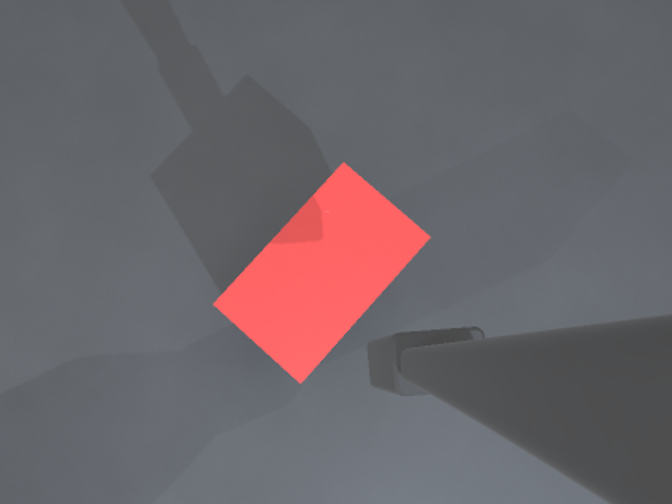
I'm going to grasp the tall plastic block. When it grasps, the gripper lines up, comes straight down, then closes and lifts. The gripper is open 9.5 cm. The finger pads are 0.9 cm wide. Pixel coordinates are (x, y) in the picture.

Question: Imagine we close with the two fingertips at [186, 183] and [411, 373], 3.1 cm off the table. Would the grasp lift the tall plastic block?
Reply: Yes
